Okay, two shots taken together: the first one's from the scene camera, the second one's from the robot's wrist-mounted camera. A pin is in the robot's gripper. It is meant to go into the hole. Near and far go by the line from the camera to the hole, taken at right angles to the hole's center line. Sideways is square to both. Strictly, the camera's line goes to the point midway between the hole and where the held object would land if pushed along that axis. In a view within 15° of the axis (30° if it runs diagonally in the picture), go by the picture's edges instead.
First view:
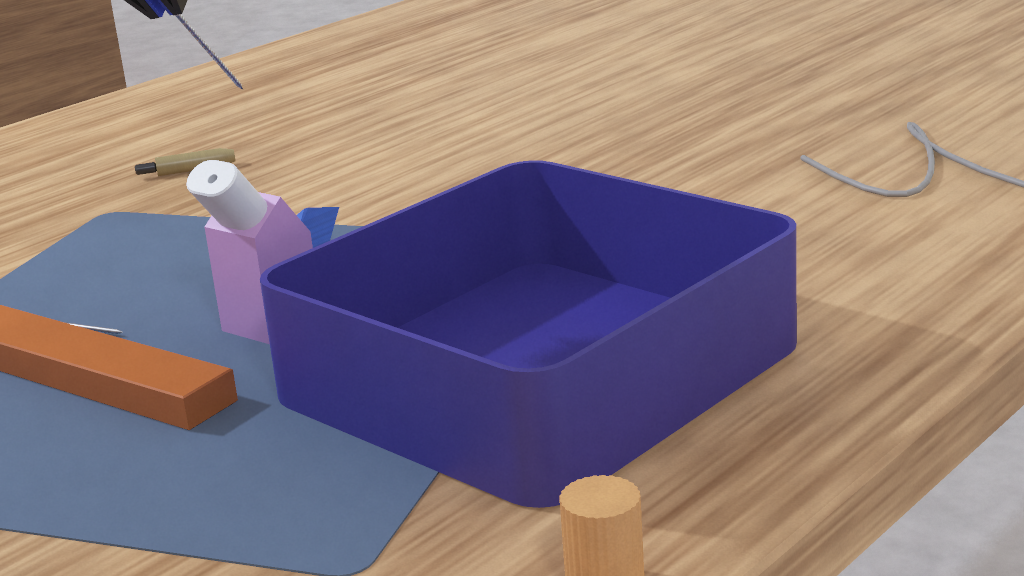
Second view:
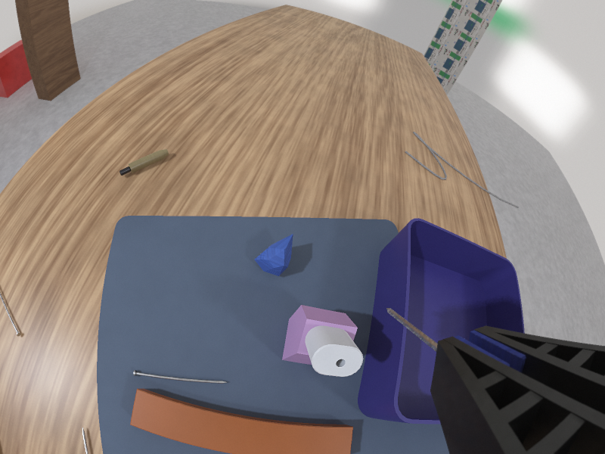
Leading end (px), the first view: (243, 89)
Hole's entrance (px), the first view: (212, 178)
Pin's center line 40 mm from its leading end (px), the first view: (180, 18)
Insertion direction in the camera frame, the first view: [0.39, 0.55, 0.74]
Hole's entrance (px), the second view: (340, 363)
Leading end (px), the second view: (386, 308)
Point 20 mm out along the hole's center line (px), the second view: (354, 388)
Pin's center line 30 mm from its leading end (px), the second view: (426, 339)
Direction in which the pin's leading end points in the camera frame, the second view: [-0.07, -0.01, 1.00]
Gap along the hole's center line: 14.9 mm
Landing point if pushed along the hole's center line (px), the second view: (372, 297)
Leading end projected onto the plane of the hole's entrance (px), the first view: (263, 114)
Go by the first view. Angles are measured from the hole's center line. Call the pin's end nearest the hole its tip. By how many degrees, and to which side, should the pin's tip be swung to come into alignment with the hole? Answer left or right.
2 degrees, left
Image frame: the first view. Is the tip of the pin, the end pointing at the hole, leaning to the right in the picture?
Yes
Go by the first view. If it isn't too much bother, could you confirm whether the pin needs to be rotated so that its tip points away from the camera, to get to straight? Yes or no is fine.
Yes
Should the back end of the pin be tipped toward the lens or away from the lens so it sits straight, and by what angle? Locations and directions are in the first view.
Toward the lens, 2°
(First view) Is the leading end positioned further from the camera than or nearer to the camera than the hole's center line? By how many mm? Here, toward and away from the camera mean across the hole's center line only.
Further, 10.4 mm
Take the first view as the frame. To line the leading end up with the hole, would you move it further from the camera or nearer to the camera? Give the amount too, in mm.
Nearer, 10.4 mm
